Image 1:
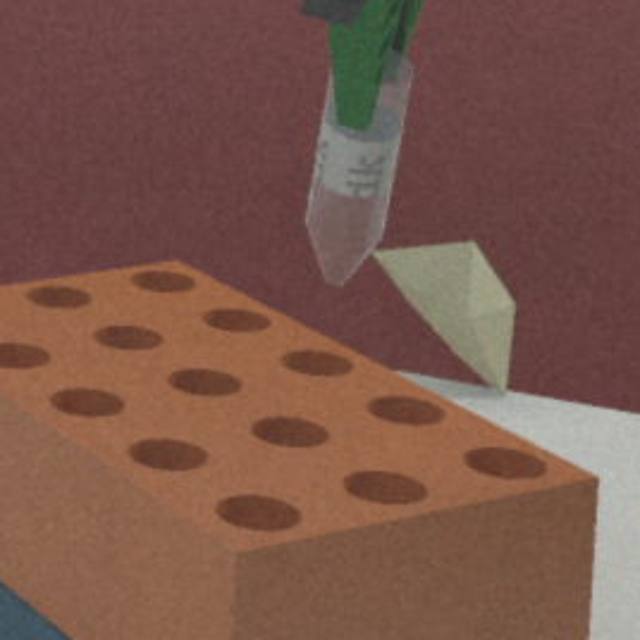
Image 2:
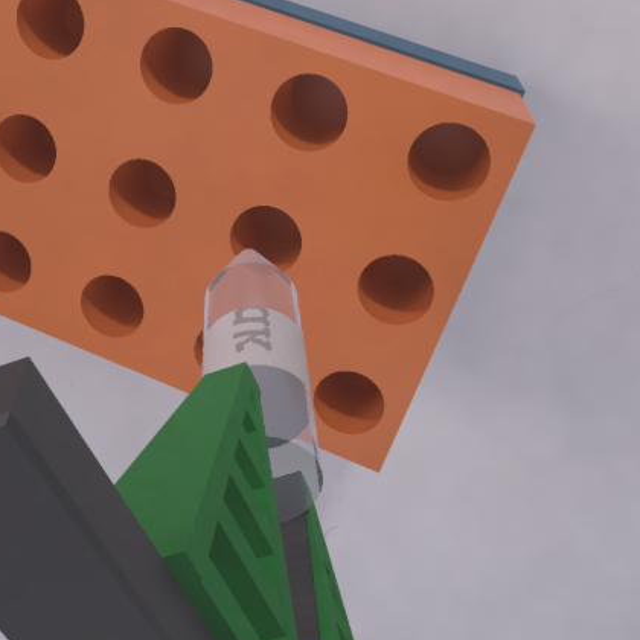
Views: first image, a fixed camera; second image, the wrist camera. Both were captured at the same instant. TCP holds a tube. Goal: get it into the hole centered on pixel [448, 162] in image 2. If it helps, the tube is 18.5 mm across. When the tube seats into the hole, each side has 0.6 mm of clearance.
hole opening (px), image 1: [504, 463]
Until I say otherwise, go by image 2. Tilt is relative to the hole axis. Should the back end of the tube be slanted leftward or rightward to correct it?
It should be slanted leftward.
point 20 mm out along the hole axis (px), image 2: [447, 182]
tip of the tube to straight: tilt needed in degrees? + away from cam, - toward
+6°
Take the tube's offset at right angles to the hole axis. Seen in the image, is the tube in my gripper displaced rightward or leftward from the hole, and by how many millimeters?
Leftward, 33.5 mm
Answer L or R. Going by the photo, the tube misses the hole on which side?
L
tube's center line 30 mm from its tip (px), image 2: [253, 343]
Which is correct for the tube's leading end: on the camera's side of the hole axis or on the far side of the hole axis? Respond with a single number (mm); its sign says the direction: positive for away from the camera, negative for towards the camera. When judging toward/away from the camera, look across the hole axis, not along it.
27.3
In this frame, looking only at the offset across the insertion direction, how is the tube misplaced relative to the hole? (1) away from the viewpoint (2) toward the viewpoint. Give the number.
1
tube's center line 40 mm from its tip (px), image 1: [358, 147]
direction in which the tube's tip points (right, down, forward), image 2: [-0.01, -0.49, 0.87]
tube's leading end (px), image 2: [248, 258]
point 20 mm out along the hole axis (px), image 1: [509, 384]
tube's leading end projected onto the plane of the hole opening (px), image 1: [327, 428]
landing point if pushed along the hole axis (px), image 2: [283, 209]
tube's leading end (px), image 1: [334, 280]
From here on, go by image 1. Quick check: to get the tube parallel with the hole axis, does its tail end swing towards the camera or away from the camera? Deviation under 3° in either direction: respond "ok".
away
